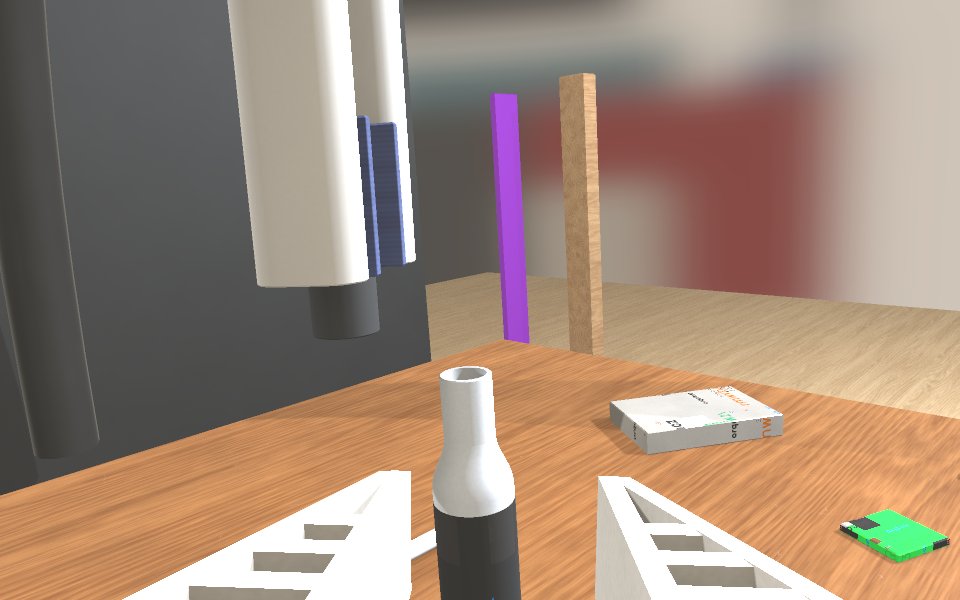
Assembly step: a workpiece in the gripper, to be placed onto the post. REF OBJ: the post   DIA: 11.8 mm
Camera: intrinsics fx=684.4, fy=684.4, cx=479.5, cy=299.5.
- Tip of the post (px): [465, 373]

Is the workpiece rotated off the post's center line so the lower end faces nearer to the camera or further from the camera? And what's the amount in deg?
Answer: 1° nearer
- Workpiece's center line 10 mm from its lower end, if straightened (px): [342, 289]
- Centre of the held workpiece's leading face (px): [346, 332]

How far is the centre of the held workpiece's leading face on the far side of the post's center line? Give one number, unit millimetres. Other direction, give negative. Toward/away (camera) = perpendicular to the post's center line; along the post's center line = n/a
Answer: 9
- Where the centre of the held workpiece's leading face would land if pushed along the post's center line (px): [350, 374]
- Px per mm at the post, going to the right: 4.5
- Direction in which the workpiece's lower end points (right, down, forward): [0.05, 0.98, 0.17]
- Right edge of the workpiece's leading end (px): [379, 330]
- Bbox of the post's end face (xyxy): [439, 366, 491, 381]
